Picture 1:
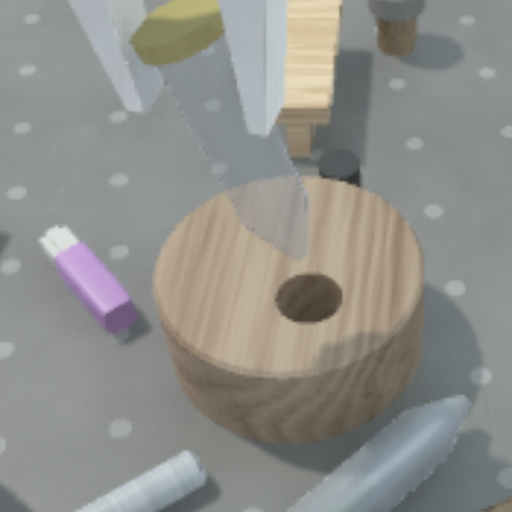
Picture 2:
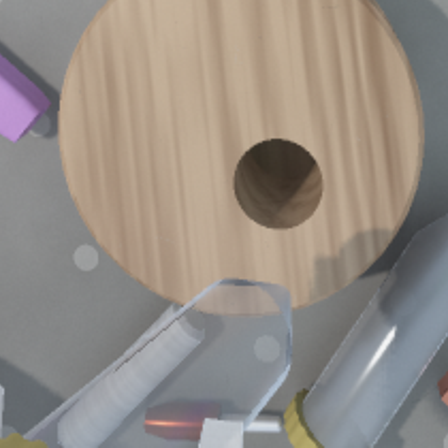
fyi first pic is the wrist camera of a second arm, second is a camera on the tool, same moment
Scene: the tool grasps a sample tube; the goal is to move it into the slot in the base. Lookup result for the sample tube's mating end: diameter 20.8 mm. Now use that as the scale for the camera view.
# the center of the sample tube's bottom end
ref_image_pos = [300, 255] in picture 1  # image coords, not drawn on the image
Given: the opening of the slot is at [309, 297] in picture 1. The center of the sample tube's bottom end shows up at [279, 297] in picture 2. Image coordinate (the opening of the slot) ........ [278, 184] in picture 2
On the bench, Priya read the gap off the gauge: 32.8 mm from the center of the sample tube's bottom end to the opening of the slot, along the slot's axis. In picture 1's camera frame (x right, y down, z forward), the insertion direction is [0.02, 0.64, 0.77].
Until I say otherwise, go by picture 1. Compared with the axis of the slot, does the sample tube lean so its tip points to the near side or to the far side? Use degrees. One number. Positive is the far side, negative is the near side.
-10

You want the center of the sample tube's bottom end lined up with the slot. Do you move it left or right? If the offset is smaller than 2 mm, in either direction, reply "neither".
neither

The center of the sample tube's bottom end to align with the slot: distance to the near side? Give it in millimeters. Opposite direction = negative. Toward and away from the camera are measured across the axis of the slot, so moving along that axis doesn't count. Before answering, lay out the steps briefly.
Picture 1: tip at [300, 255], slot at [309, 297]
Picture 2: tip at [279, 297], slot at [278, 184]
Let g be the gap along the axis, d the offset away from picture 1's camera, and s the offset to the right in picture 1
s ≈ -1.5 mm
In picture 1 it looks 12.9 mm out along the axis: 0.66 g + 0.75 d = 12.9
In picture 2 it looks 21.3 mm out along the axis: 0.35 g - 0.83 d - 0.45 s = 21.3
Solving: g = 32.3 mm, d = -11.2 mm
Answer: -11.2

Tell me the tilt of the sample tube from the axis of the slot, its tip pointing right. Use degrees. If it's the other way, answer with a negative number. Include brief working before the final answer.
Tip at [300, 255]
50 mm back along its center line: [229, 119]
If it were straight, that would be at [285, 125]
The difference has a component of 56.4 px left
At about 3.76 px/mm, that's 56.4 / 3.76 = 15.0 mm
Its back end leans asin(15.0 / 50) = 17° that way, so its tip points right
Answer: 17
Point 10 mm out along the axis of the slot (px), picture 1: [307, 277]
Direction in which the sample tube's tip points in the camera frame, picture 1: [0.34, 0.70, 0.63]
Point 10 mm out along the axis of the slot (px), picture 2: [275, 199]
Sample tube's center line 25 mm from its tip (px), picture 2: [224, 353]
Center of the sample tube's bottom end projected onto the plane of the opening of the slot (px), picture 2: [287, 230]
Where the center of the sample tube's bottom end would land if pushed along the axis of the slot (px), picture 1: [307, 324]
